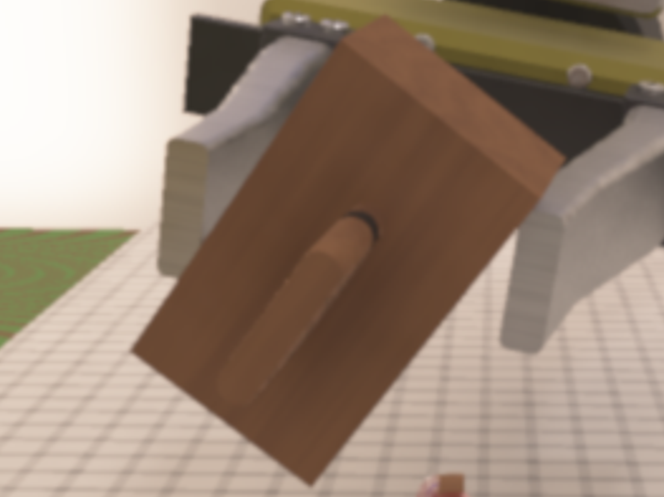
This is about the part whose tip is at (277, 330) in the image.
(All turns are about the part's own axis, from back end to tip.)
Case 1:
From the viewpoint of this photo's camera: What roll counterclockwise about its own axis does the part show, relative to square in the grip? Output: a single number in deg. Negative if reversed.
-28.0
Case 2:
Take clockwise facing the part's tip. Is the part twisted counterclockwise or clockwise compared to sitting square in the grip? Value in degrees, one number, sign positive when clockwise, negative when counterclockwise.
+28.0
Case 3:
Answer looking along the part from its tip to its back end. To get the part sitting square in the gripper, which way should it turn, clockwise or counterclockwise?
Counterclockwise
